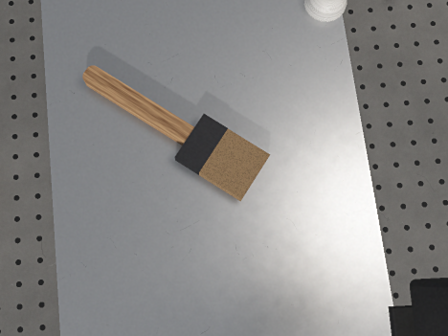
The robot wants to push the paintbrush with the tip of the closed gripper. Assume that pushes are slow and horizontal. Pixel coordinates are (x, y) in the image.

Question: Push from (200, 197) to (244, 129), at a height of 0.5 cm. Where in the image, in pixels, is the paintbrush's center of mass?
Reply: (187, 136)

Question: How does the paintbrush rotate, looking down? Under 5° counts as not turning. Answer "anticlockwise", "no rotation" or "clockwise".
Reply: anticlockwise
